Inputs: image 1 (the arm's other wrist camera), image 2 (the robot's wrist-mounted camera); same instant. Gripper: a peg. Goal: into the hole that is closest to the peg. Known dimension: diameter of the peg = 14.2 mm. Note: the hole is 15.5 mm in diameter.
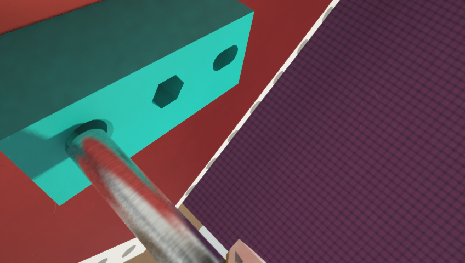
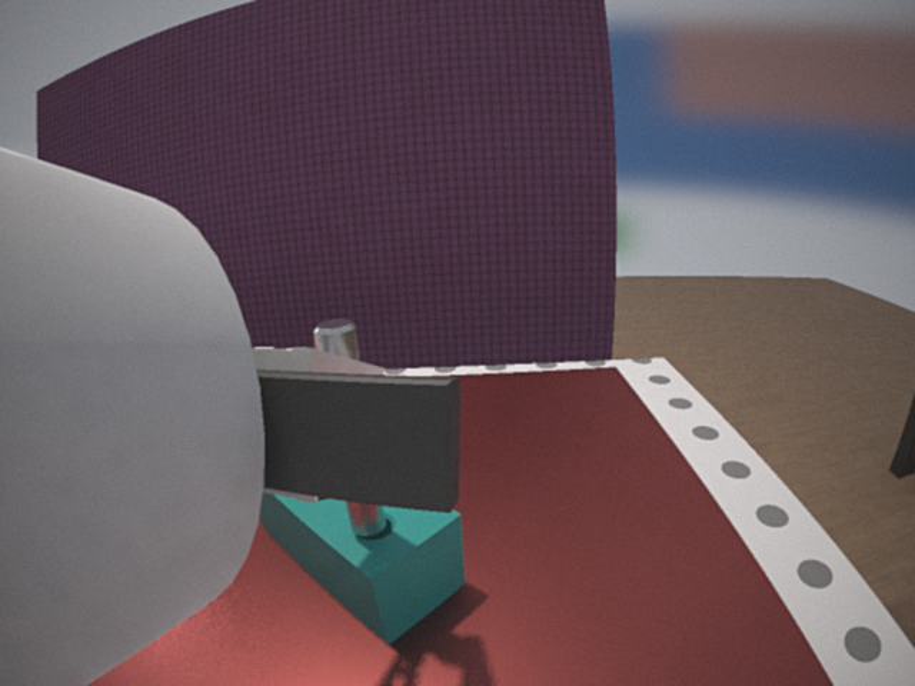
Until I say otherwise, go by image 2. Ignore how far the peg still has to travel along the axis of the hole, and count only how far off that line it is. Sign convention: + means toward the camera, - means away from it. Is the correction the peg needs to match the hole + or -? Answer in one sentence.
The correction is -.

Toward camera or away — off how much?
4.2 mm toward the camera.

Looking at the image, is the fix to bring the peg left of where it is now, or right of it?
The fix is to bring it right.

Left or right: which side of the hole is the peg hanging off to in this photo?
left

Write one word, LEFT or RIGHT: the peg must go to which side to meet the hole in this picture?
RIGHT
